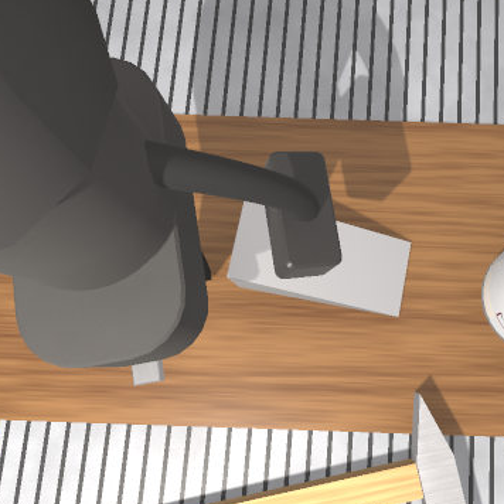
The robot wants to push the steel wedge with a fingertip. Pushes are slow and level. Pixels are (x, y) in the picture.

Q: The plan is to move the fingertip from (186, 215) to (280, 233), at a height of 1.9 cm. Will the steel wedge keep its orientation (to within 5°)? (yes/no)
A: no

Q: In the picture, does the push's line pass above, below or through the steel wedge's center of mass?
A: Above it

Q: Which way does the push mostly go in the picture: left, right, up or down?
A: right
